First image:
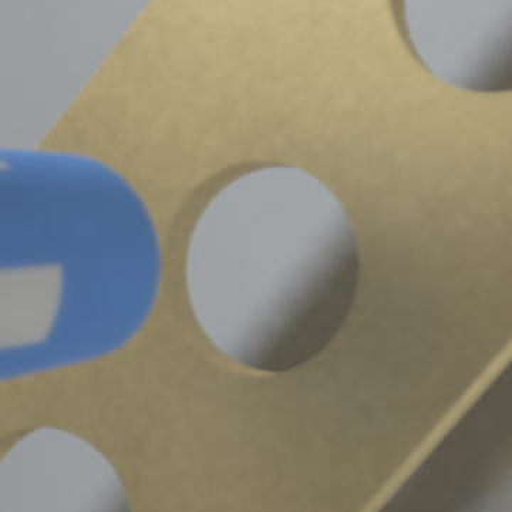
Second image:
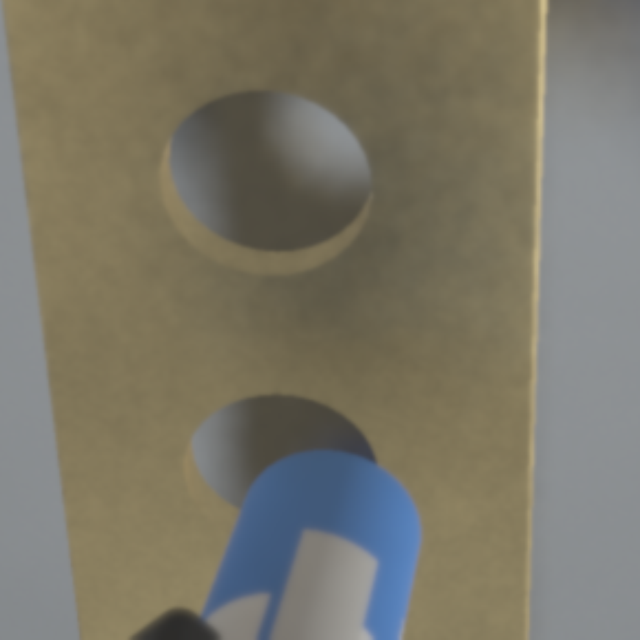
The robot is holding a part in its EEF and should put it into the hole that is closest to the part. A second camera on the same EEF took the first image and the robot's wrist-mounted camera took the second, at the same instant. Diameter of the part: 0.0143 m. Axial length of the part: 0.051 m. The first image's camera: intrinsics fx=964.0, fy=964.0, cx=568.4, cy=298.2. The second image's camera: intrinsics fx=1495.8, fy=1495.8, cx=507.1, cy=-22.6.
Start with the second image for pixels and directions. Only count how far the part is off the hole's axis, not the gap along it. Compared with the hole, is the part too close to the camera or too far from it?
Too close
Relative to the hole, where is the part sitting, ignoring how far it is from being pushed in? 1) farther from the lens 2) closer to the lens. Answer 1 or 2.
2
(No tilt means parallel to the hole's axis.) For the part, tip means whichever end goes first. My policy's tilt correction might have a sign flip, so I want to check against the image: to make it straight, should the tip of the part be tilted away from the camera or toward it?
The tip should be tilted toward the camera.
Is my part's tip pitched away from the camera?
Yes.
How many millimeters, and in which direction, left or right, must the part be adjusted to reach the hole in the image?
4.9 mm, left
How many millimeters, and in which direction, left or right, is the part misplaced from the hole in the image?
4.9 mm, right
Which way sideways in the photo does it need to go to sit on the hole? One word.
left
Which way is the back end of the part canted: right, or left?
It's canted left.
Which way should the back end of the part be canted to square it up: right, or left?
It should be canted right.
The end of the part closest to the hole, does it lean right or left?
It leans right.
